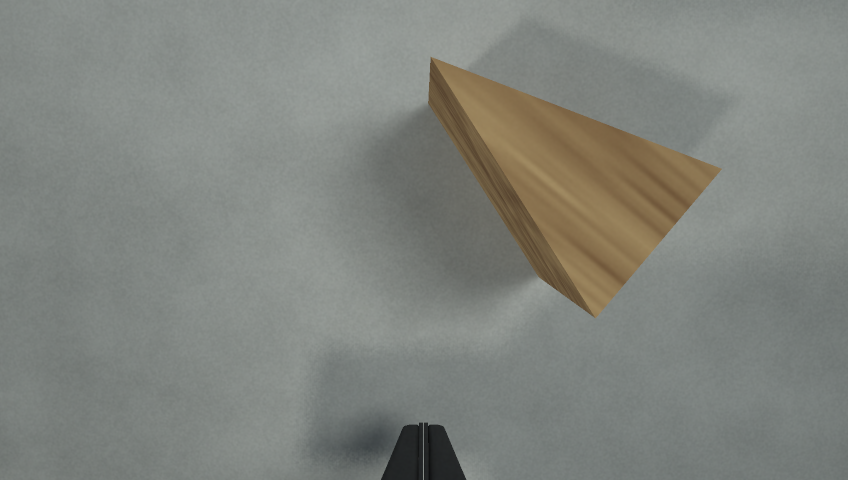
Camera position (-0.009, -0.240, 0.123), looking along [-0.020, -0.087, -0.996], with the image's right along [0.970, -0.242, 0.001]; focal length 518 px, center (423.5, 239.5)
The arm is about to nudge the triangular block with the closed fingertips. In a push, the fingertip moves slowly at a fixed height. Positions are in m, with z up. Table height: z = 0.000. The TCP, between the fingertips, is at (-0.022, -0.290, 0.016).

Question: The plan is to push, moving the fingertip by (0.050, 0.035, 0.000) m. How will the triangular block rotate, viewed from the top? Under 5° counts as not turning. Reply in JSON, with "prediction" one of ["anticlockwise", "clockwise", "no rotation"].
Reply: {"prediction": "anticlockwise"}

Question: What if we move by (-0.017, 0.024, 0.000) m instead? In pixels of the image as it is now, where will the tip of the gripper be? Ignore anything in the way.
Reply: (320, 346)

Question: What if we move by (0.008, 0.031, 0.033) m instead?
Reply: (425, 328)
